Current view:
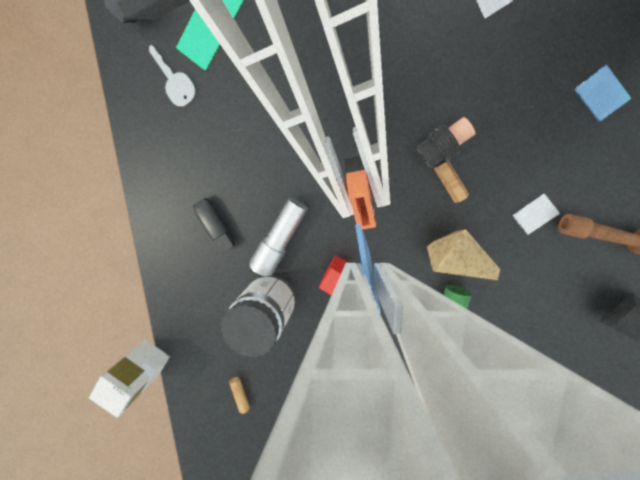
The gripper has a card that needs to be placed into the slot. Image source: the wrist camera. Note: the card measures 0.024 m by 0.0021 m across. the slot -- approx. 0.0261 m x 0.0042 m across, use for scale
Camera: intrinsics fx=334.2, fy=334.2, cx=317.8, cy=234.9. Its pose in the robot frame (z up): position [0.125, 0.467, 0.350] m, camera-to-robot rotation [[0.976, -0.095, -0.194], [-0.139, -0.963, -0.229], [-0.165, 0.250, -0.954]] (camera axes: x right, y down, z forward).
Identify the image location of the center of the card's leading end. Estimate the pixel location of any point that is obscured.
[362, 237]

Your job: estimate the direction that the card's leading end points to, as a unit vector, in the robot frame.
[-0.10, 0.71, -0.70]

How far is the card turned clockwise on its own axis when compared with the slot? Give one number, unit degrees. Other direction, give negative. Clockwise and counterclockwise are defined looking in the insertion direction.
-2

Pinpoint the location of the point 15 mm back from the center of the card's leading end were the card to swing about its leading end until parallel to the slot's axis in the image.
[366, 267]

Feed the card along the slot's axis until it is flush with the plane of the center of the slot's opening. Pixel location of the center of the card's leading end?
[358, 204]

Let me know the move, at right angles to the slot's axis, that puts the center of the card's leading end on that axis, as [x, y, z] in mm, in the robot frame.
[1.6, -5.3, -5.6]

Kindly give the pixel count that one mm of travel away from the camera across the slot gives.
1.1

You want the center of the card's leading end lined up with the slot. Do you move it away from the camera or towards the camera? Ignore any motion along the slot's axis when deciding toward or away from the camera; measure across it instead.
away

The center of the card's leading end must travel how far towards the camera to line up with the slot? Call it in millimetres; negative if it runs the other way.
-7.7

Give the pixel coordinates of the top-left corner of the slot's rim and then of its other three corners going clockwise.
[355, 198], [363, 196], [370, 225], [362, 226]

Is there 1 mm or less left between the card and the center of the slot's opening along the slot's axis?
no

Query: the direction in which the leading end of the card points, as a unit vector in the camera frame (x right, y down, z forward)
[-0.08, -0.85, 0.52]

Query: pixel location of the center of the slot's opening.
[363, 212]

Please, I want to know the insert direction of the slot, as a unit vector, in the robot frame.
[-0.06, 0.71, -0.70]

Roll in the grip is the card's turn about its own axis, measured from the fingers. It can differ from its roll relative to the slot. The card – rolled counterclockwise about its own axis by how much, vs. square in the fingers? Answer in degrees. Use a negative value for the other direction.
17

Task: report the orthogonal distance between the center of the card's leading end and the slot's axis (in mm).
7.9

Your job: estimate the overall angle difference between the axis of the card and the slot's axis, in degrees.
3
